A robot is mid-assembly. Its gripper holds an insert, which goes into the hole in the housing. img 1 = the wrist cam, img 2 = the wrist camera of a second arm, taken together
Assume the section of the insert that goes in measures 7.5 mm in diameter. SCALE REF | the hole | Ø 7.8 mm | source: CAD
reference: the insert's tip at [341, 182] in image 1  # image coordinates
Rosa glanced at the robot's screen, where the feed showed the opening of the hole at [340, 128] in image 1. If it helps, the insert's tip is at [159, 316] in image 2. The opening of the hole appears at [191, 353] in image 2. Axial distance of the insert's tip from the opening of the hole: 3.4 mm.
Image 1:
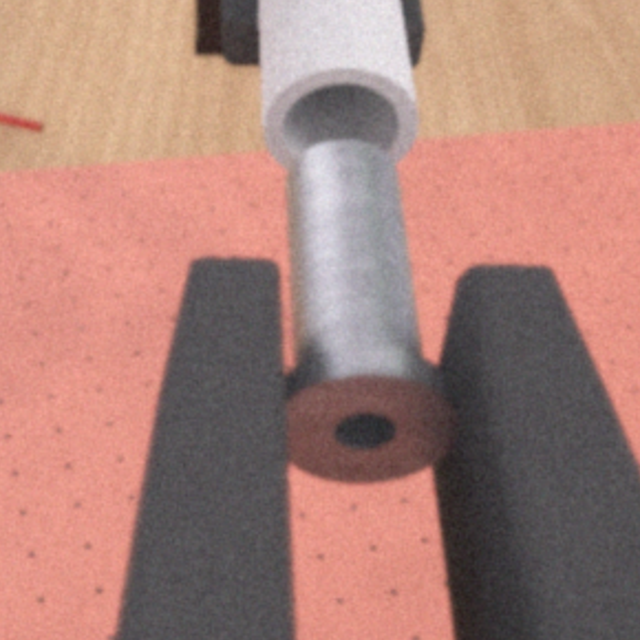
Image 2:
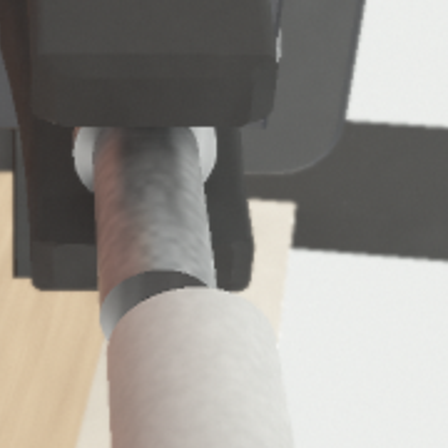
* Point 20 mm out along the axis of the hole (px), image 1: [363, 363]
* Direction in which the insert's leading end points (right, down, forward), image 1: [0.02, -0.68, 0.73]
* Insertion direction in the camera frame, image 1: [0.02, -0.68, 0.73]
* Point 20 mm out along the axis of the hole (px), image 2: [170, 164]
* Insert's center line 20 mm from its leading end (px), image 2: [143, 137]
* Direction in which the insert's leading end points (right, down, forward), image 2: [-0.01, 0.69, -0.73]
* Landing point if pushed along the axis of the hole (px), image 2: [162, 352]
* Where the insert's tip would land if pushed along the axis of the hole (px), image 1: [338, 147]
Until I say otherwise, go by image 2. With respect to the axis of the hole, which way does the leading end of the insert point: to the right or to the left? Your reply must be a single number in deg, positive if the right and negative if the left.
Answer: 0
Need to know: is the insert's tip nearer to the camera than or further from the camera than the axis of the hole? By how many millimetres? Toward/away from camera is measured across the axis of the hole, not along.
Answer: 0 mm
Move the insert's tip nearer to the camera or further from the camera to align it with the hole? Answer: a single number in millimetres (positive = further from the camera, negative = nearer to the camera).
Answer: 0
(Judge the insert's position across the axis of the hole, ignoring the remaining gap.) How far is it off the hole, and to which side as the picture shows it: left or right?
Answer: 2 mm to the left
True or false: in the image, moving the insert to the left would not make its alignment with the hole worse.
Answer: False
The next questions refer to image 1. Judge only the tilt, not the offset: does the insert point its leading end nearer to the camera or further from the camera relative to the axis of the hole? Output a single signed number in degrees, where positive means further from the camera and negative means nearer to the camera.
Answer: 0
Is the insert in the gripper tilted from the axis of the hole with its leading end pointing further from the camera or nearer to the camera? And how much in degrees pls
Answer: 0°
